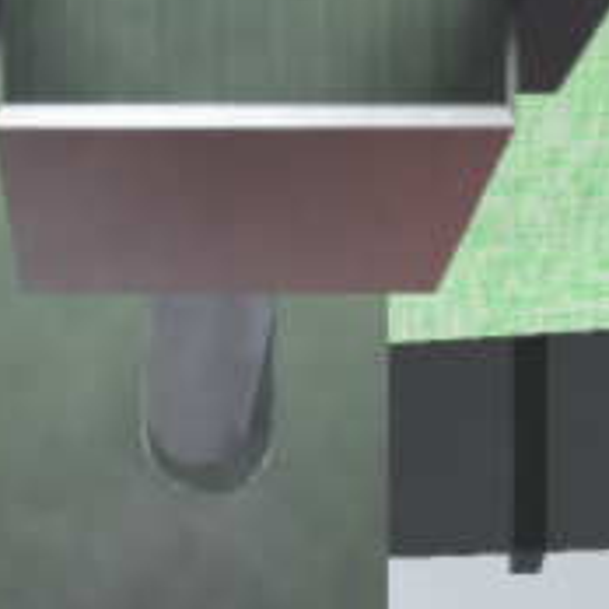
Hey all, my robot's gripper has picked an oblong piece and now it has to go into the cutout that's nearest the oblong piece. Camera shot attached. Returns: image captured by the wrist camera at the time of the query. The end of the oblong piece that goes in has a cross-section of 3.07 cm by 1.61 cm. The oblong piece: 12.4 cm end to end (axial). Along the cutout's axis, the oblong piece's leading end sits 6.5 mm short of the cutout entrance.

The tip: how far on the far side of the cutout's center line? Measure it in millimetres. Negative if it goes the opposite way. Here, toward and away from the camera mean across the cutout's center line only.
-0.4
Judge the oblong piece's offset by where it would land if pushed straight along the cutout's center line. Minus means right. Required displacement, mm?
-2.1 mm
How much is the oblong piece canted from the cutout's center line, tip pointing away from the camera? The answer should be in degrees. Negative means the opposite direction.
0.0
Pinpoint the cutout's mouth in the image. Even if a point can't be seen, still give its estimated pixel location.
[209, 382]
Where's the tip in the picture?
[197, 369]
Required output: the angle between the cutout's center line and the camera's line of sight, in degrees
18.4°
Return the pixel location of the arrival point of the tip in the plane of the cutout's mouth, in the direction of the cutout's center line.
[196, 382]
